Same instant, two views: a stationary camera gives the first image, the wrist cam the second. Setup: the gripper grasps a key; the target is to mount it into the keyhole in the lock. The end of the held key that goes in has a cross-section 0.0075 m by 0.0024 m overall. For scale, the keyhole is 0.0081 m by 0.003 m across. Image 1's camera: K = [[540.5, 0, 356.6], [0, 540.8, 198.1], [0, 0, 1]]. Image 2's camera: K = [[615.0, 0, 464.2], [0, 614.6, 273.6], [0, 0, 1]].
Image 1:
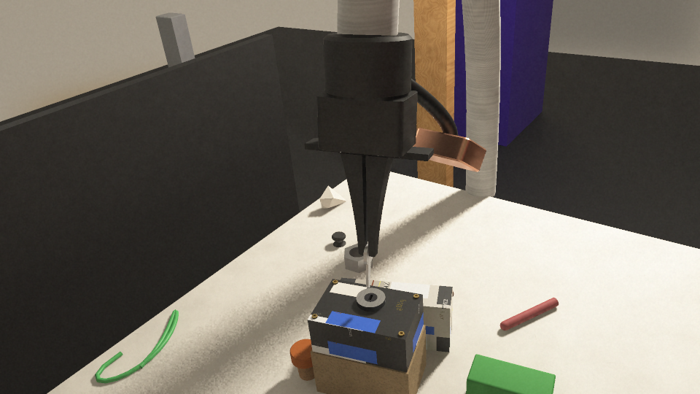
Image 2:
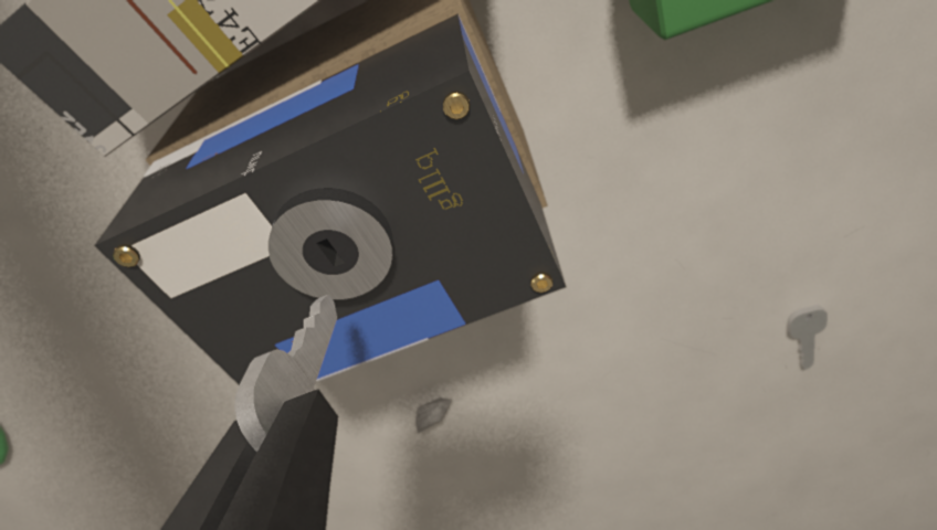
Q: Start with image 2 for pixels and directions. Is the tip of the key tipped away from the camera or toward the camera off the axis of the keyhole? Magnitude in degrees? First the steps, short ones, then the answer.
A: If it were straight, the key would be seen about 41° from end-on
It's seen about 33° from end-on
Its back end leans 41 - 33 = 8° toward the camera, so its tip points away from the camera
=> 8° away

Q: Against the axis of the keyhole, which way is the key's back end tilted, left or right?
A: left

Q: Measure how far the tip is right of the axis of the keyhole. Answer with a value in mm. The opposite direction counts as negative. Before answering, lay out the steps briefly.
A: Tip at [326, 299], keyhole at [330, 252]
Gap along the axis ≈ 14.9 mm
Pushed straight in, it lands at [333, 260]
Its miss has a component of 4.2 px right
Scale that way ≈ 4.22 px/mm
Offset = 4.2 / 4.22 = 1.0 mm
=> 1.0

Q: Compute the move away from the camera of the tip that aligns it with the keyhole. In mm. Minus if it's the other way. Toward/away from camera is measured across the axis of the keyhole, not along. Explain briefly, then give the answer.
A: Image 2: tip at [326, 299], keyhole at [330, 252]
Image 1: tip at [368, 287], keyhole at [370, 297]
Let g be the gap along the axis, d the offset away from image 2's camera, and s the offset to the right in image 2
s ≈ 1.0 mm
In image 2 it looks 10.5 mm out along the axis: 0.6 g + 0.8 d = 10.5
In image 1 it looks 10.2 mm out along the axis: 0.76 g - 0.31 d - 0.57 s = 10.2
Solving: g = 15.0 mm, d = 1.9 mm
=> -1.9
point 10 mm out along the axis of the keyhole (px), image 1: [370, 289]
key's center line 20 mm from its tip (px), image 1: [368, 269]
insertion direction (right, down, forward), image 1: [0.08, 0.86, 0.50]
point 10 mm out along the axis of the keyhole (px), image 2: [325, 278]
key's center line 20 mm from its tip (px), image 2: [306, 352]
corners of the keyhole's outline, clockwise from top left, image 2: [316, 242], [327, 238], [344, 262], [334, 267]
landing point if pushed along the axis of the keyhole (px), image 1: [369, 298]
